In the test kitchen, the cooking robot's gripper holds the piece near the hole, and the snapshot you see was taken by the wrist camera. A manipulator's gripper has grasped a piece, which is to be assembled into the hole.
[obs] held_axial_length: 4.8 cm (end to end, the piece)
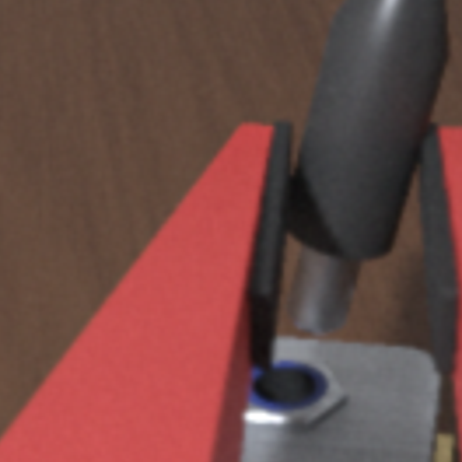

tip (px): [313, 321]
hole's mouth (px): [284, 385]
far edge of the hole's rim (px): [284, 367]
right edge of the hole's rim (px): [317, 385]
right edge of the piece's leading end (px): [334, 325]
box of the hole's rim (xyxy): [251, 367, 317, 404]
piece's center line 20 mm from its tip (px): [349, 189]
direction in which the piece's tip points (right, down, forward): [-0.24, 0.88, 0.42]

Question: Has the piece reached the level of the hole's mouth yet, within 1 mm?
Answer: no
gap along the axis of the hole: 8.3 mm
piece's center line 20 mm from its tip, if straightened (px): [313, 185]
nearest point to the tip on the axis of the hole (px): [283, 332]
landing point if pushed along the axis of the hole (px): [313, 374]

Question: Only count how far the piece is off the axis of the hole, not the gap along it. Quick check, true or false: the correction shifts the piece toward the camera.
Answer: True

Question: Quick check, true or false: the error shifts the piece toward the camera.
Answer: False

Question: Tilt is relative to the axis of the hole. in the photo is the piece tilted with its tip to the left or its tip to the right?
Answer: left

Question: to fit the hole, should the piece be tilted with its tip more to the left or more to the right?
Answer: right
